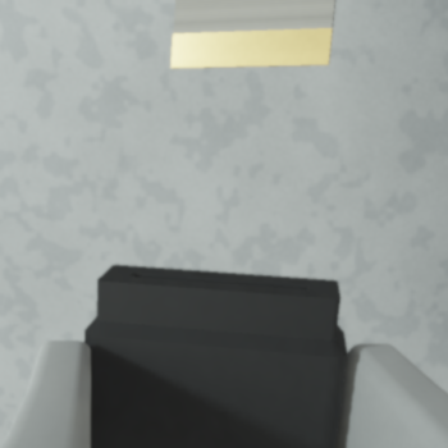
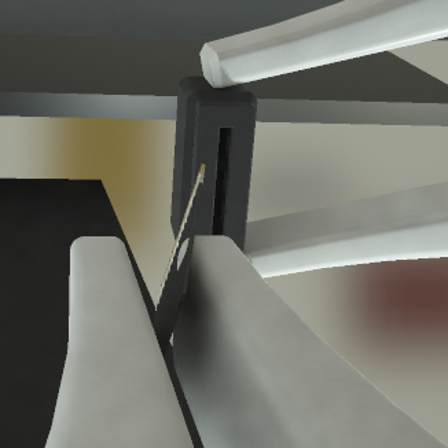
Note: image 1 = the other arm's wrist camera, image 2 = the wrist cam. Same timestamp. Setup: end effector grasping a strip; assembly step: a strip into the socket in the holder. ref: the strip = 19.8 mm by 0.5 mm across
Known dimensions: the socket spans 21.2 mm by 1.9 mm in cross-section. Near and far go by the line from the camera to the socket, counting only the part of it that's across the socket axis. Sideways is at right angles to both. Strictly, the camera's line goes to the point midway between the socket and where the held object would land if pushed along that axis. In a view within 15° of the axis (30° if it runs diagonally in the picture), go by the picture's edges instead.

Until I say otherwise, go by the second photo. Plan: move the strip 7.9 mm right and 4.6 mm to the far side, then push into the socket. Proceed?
Not yet. Swing the strip's tail end 8° right and 4° to the far side, pivoting on its tip. Twist it 14° counterclockwise, as seen from its tail end. Then make that move, and push it straight in.

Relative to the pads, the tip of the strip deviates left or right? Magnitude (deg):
right, 14°

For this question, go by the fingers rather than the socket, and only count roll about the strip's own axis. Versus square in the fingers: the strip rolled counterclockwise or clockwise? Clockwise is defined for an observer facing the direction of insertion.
clockwise

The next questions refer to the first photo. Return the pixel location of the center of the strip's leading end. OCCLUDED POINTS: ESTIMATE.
(246, 66)

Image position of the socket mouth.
(218, 280)

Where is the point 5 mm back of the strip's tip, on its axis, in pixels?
(250, 22)

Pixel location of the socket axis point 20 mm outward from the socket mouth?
(230, 108)

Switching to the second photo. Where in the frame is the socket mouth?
(221, 187)

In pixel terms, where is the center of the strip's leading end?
(182, 226)

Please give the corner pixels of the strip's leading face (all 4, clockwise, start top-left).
(201, 165), (204, 166), (165, 283), (161, 282)

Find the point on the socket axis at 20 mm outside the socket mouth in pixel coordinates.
(239, 223)

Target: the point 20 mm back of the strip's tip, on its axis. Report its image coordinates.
(173, 274)

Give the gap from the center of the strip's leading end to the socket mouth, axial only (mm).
24.7 mm

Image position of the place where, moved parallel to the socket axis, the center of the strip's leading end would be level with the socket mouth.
(169, 181)

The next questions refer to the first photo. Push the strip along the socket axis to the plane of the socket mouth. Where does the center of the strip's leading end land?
(232, 265)
